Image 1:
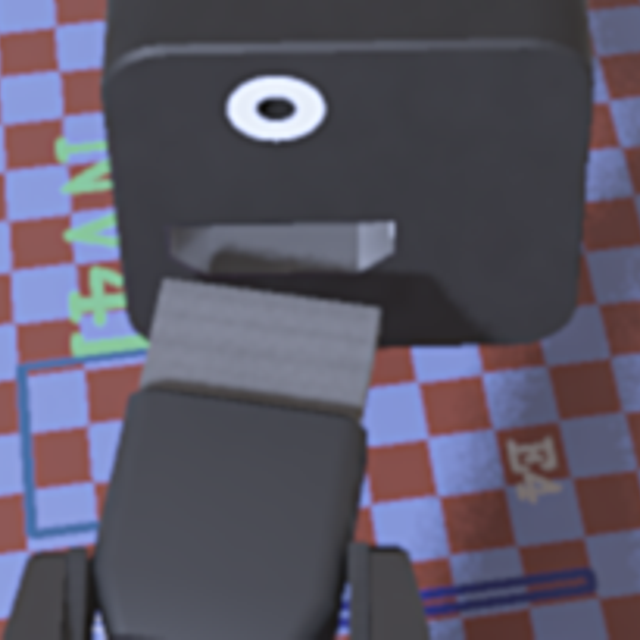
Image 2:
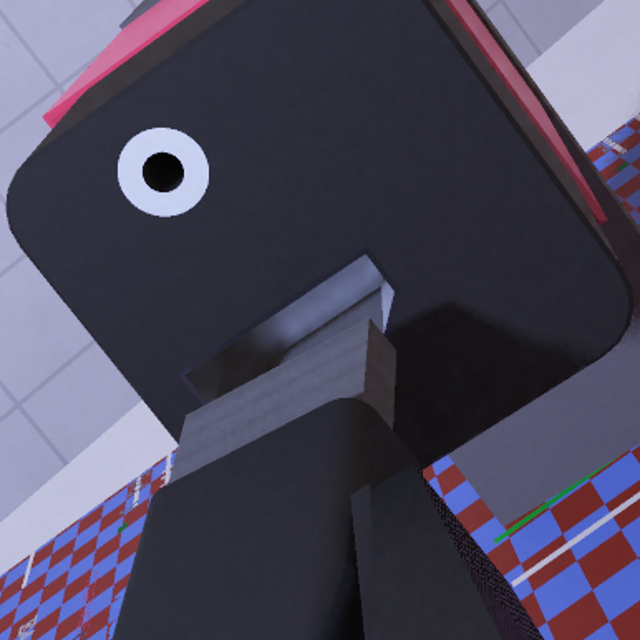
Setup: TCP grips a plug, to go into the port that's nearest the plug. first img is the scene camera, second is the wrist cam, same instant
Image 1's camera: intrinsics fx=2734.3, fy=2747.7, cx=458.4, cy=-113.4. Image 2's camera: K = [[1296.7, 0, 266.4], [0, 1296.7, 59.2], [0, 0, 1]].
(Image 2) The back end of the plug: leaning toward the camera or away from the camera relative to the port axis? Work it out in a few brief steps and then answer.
Leading end at x=298, y=392
30 mm back along its center line: x=262, y=629
If it were straight, that would be at x=282, y=565
The difference has a component of 71.5 px away from the camera
At about 10.99 px/mm, that's 71.5 / 10.99 = 6.5 mm
Its back end leans asin(6.5 / 30) = 13° that way, so its leading end points toward the camera
Answer: away

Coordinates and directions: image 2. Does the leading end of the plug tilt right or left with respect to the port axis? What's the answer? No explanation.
right

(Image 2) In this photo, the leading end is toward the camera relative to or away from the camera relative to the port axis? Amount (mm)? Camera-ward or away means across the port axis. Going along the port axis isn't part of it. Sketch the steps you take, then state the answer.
Image 2: leading end at x=298, y=392, port at x=297, y=345
Image 1: leading end at x=272, y=309, port at x=282, y=248
Let g be the gap along the axis, d the offset away from image 2's camera, and s the offset to the right in image 2
s ≈ 0.5 mm
In image 2 it looks 4.7 mm out along the axis: 0.42 g + 0.91 d = 4.7
In image 1 it looks 6.4 mm out along the axis: 0.8 g + 0.46 d + 0.38 s = 6.4
Solving: g = 6.5 mm, d = 2.2 mm
Answer: 2.2 mm away
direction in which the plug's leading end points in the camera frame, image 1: [0.14, -0.80, 0.59]
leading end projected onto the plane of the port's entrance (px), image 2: x=300, y=364
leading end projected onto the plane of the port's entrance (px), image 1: x=273, y=259

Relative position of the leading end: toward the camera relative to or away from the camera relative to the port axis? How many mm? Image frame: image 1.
2.0 mm away

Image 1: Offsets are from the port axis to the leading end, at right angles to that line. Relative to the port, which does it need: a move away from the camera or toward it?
toward

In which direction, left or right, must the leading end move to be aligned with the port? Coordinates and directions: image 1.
right
